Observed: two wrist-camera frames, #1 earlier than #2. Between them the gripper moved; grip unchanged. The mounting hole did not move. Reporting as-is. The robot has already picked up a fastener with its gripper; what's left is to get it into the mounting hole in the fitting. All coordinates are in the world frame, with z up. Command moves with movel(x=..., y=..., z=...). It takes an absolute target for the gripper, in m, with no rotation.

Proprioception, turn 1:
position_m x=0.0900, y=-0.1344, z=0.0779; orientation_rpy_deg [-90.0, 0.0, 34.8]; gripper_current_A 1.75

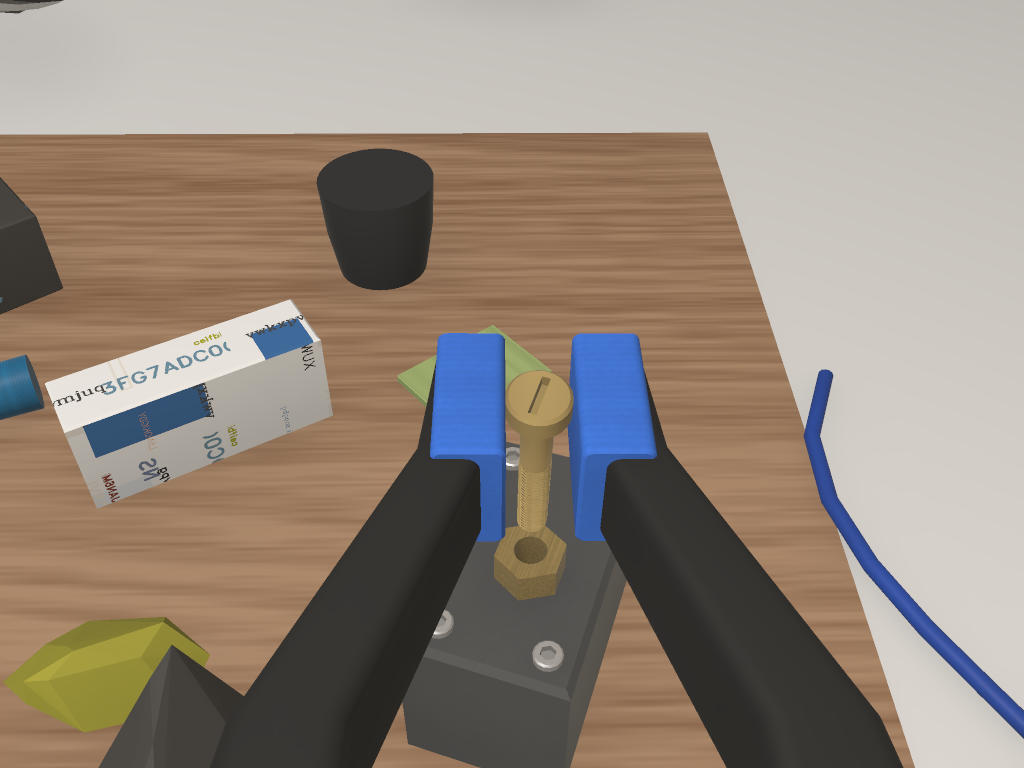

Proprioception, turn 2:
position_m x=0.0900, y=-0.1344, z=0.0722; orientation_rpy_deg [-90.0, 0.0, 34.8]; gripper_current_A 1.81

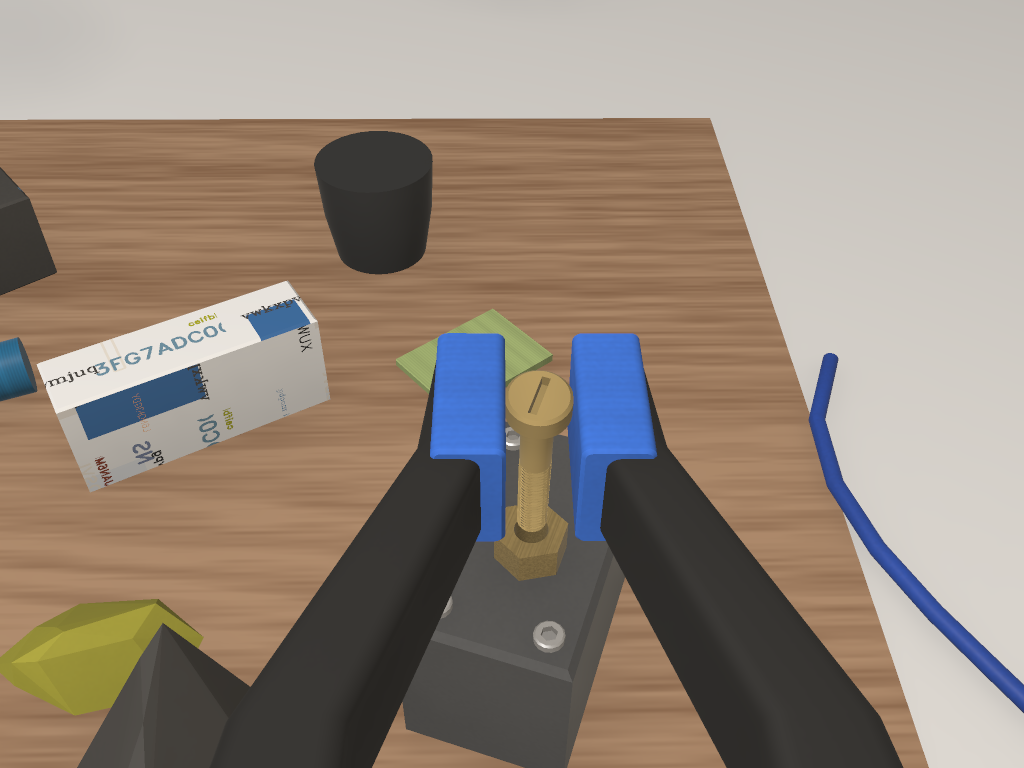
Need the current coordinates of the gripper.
x=0.0900, y=-0.1344, z=0.0722
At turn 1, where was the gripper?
x=0.0900, y=-0.1344, z=0.0779
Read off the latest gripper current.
1.81 A
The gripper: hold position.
movel(x=0.0900, y=-0.1344, z=0.0722)
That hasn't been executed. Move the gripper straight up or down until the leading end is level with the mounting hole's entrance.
movel(x=0.0900, y=-0.1344, z=0.0701)
